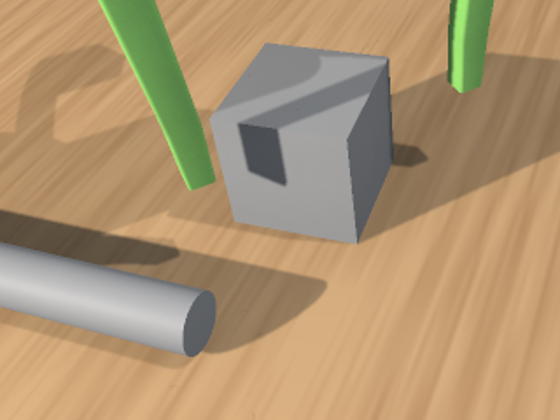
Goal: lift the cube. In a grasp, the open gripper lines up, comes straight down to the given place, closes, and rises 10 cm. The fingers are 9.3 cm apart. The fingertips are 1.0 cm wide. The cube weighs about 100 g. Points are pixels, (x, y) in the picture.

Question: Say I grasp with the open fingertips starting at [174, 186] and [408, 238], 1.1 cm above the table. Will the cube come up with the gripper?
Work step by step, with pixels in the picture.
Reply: Way in: clear.
The fingers overlap it by 3.8 cm from their tips.
Width at the pads: 4.8 cm
Once gripped, the pads press on it head-on.
Weight: about 100 g
Center of mass: [310, 140], 2.4 cm horizontally from the middle of where it's gripped
The pads can hold that.
Answer: Yes
